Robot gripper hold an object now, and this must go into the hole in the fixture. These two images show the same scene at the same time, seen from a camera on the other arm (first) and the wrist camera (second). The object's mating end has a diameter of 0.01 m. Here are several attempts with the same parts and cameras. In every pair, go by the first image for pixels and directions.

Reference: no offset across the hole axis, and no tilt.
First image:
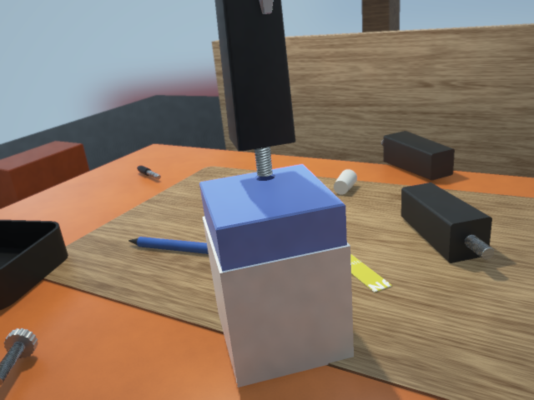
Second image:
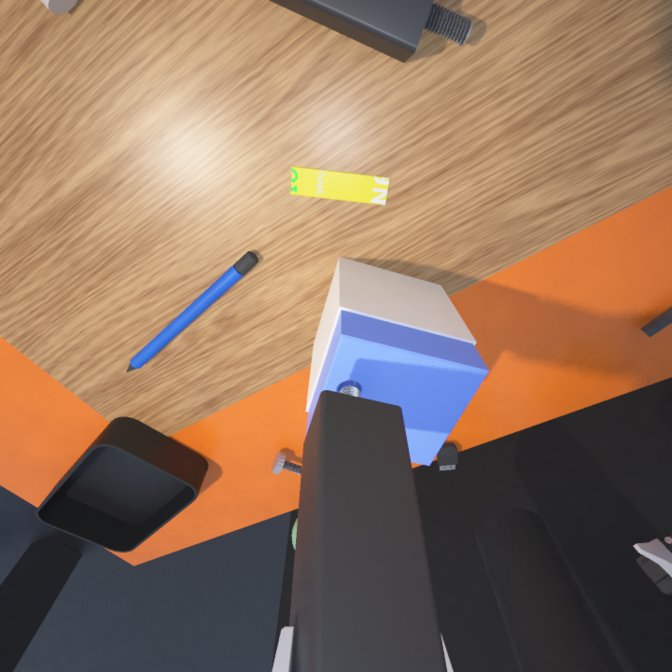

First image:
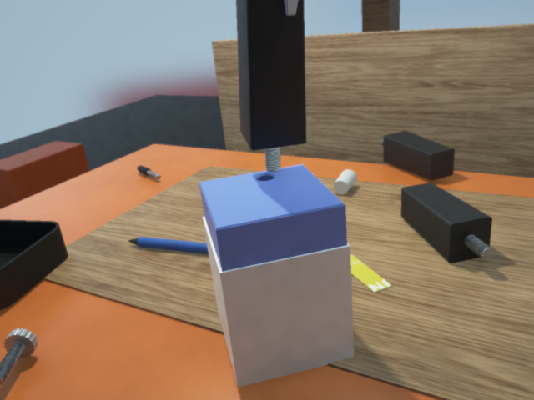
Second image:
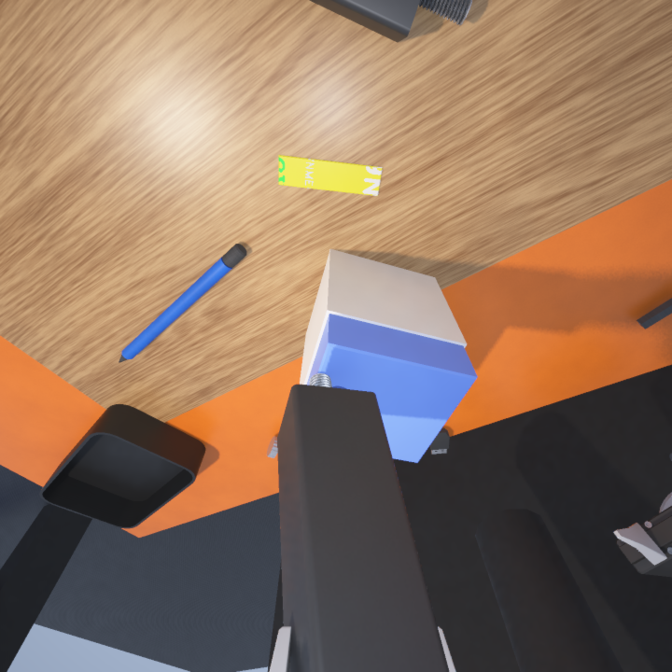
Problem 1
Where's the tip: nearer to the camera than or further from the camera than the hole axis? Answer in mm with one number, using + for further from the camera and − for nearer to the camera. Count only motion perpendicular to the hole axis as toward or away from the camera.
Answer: 11.8
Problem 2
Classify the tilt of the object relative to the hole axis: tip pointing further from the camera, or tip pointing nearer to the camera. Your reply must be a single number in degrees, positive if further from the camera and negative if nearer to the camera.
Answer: 7
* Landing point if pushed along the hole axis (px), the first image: (273, 169)
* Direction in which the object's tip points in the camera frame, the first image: [0.03, 0.86, 0.51]

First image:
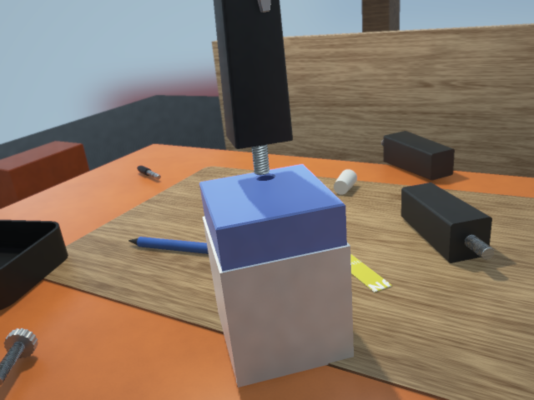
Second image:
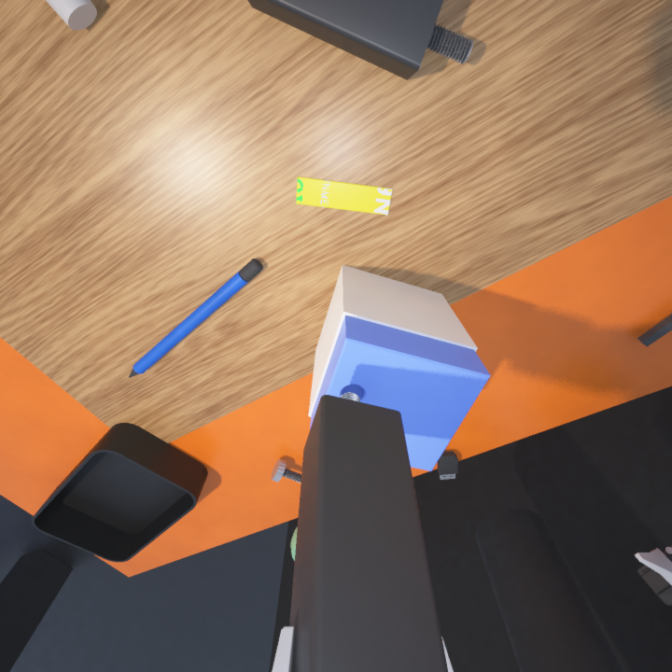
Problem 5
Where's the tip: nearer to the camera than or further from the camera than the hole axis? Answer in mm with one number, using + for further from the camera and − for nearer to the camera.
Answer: 1.1
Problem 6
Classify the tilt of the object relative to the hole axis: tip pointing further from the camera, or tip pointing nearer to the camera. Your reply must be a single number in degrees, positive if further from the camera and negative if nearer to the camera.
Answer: 0
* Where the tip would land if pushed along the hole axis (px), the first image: (262, 176)
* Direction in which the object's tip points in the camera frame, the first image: [0.09, 0.91, 0.40]
